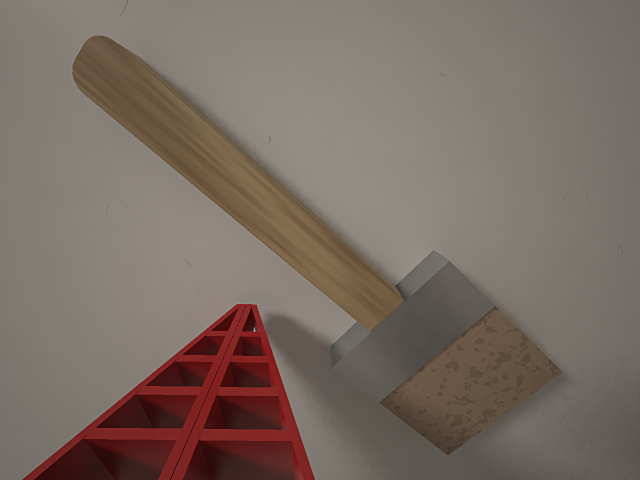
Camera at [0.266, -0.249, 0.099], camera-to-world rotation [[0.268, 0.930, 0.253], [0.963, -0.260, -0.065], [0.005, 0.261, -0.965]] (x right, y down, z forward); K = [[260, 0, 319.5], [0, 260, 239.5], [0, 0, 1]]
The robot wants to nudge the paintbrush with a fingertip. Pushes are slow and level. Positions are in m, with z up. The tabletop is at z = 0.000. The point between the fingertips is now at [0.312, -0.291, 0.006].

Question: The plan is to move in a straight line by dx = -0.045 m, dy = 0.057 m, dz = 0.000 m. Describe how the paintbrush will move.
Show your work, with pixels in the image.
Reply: The push goes from [248, 314] to [361, 160].
In the image, it goes mostly up.
The center of mass is at [380, 305].
The push's line passes left of the center of mass.
Pushing up, left of the center of mass, turns it clockwise.
Answer: It slides, and turns clockwise by about 30° (seen from above).
